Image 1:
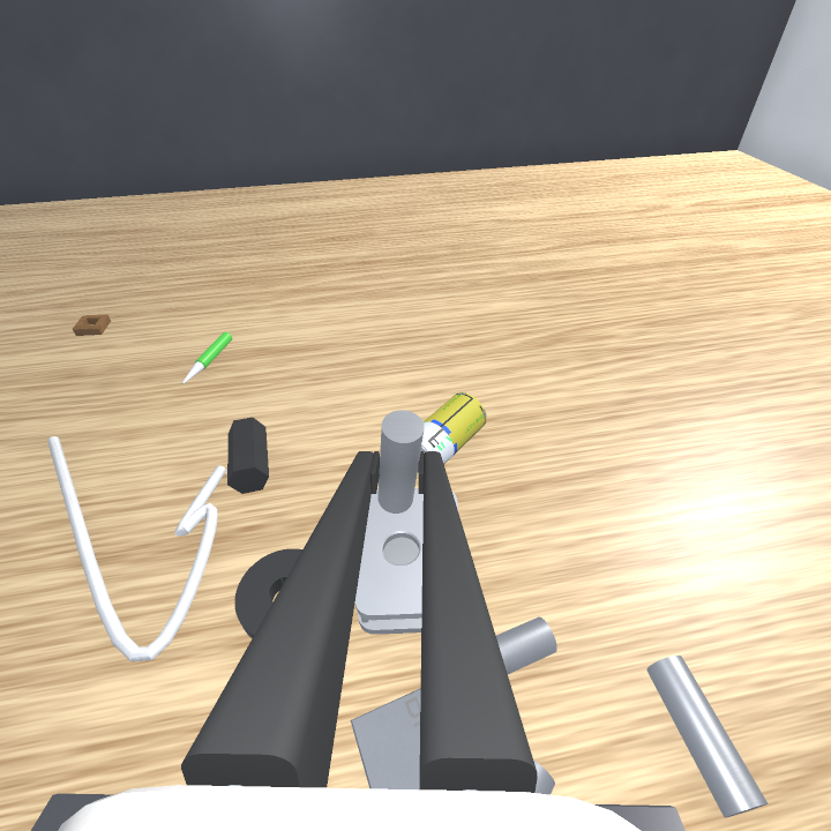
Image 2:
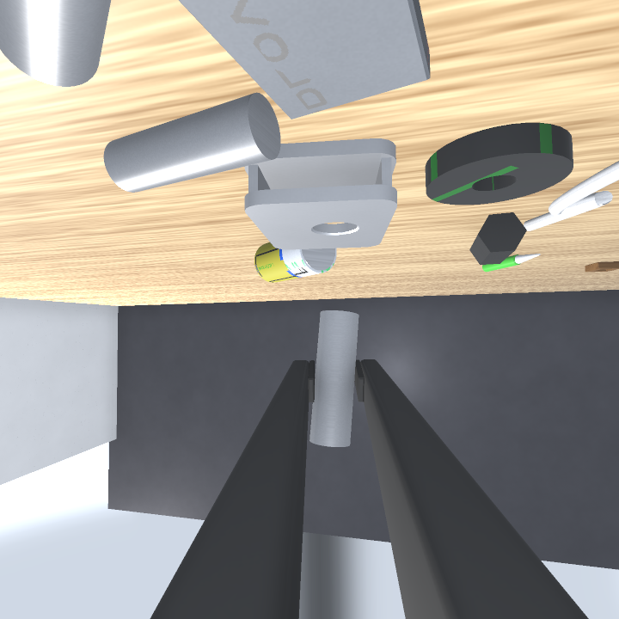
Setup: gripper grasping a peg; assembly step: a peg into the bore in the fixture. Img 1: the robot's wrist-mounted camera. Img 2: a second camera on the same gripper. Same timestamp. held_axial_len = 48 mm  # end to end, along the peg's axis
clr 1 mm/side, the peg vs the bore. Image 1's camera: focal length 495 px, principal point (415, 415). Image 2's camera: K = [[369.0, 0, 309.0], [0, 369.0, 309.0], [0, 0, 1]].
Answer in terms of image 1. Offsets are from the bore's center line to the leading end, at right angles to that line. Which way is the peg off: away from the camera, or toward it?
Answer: away
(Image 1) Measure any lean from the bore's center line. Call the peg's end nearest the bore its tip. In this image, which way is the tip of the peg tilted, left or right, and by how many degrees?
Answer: Left, 5.0 degrees
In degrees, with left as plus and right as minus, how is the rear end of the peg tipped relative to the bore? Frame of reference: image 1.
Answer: -5.0°
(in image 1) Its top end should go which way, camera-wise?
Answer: Away from the camera.
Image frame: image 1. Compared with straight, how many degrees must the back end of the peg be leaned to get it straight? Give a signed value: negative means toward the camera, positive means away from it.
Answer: +6.9°
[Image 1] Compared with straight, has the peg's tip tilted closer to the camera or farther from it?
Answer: Farther from the camera.
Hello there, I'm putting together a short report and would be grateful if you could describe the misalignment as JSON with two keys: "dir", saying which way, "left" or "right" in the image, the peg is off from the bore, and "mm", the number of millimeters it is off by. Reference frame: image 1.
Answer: {"dir": "left", "mm": 1}
